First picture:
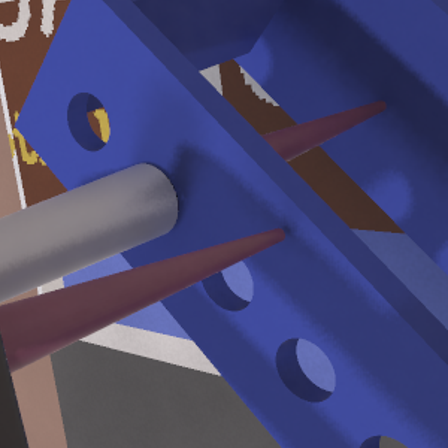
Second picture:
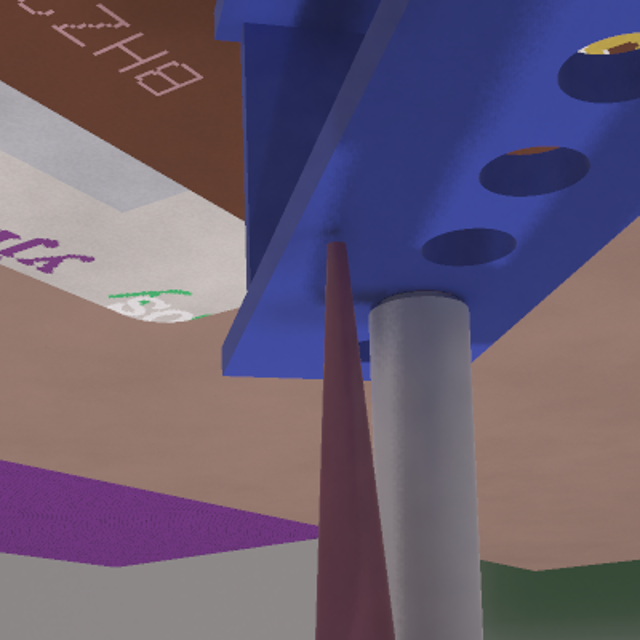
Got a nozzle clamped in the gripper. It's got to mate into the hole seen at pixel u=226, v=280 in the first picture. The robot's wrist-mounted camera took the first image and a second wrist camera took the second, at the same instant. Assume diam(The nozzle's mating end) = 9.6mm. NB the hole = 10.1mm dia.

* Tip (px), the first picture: (279, 234)
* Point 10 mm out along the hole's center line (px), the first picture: (175, 302)
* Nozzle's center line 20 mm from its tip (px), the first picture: (163, 278)
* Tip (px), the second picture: (336, 244)
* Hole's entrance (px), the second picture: (468, 247)
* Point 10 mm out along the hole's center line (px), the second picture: (472, 339)
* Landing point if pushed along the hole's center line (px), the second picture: (336, 231)
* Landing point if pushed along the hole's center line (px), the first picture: (287, 231)
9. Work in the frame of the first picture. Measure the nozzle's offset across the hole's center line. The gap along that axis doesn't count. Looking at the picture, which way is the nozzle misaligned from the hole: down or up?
Up
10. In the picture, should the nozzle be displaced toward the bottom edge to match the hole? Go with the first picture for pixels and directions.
Yes
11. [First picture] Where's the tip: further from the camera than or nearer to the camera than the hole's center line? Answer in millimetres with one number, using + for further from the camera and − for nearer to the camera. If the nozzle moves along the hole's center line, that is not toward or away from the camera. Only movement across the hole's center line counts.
-14.9
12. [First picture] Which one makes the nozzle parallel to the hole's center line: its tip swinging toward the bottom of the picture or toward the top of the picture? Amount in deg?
2 degrees up
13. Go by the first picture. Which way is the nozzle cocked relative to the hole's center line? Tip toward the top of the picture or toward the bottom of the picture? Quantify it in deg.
2 degrees down
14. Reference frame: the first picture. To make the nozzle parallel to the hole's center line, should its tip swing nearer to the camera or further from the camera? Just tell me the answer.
Further
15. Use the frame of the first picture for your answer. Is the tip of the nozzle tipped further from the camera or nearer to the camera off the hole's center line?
Nearer
